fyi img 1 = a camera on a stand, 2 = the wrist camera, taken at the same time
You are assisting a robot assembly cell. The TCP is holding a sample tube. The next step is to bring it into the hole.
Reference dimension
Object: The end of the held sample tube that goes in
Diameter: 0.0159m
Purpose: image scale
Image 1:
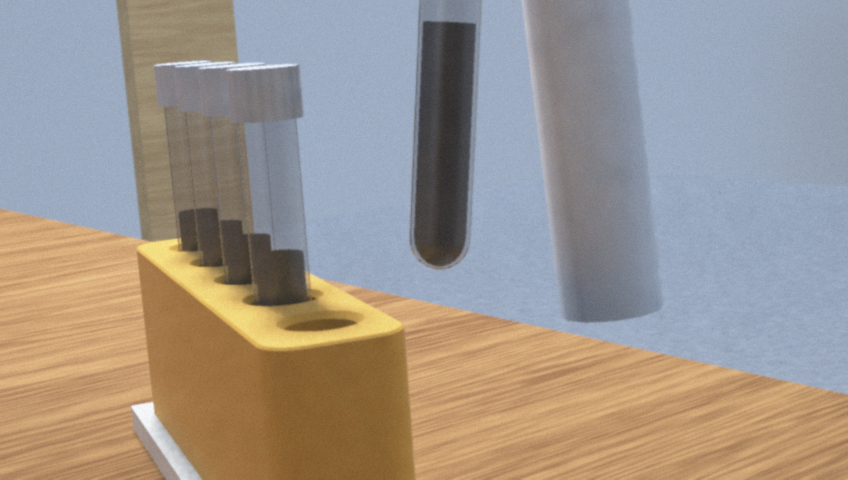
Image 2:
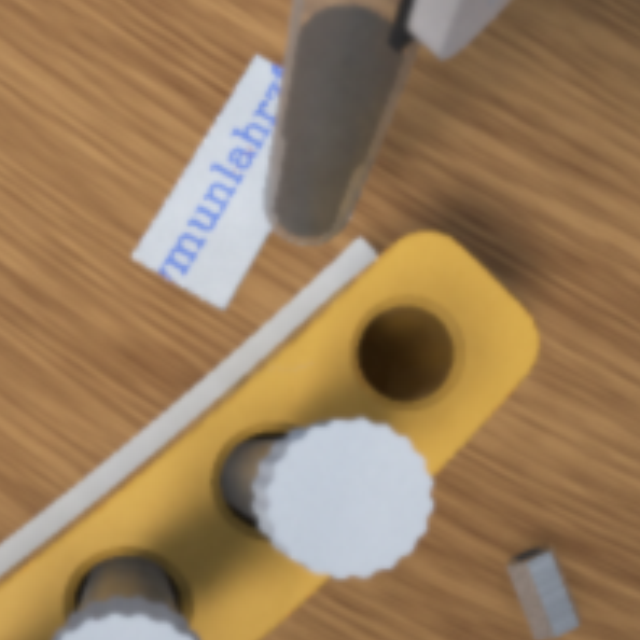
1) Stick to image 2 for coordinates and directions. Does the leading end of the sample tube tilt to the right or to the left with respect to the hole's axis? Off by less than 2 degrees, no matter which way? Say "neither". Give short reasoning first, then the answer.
Leading end at [304, 215]
50 mm back along its center line: [337, 96]
If it were straight, that would be at [367, 127]
The difference has a component of 27.8 px to the left
At about 7.26 px/mm, that's 27.8 / 7.26 = 3.8 mm
Its rear end leans asin(3.8 / 50) = 4° that way, so its leading end points to the right
Final answer: Right
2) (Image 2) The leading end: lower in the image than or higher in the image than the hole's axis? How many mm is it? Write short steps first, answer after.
Leading end at [304, 215], hole at [409, 352]
Gap along the axis ≈ 9.2 mm
Pushed straight in, it lands at [296, 226]
Its miss has a component of 127.2 px toward the top of the picture
Scale that way ≈ 5.14 px/mm
Offset = 127.2 / 5.14 = 24.7 mm
Final answer: Higher, 24.7 mm
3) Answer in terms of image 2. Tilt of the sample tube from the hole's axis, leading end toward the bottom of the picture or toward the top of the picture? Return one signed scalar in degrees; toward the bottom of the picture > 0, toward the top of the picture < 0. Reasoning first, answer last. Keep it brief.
Leading end at [304, 215]
50 mm back along its center line: [337, 96]
If it were straight, that would be at [367, 127]
The difference has a component of 31.2 px toward the top of the picture
At about 6.96 px/mm, that's 31.2 / 6.96 = 4.5 mm
Its rear end leans asin(4.5 / 50) = 5° that way, so its leading end points toward the bottom of the picture
Final answer: +5
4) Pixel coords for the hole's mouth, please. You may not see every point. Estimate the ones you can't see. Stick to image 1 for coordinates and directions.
[320, 320]
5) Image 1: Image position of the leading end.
[438, 268]
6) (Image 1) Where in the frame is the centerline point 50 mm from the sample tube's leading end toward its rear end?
[447, 74]
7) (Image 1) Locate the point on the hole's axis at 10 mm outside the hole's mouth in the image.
[317, 282]
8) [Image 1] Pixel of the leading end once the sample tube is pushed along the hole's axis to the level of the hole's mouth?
[440, 303]
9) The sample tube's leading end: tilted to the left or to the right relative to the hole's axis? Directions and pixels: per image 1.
Left
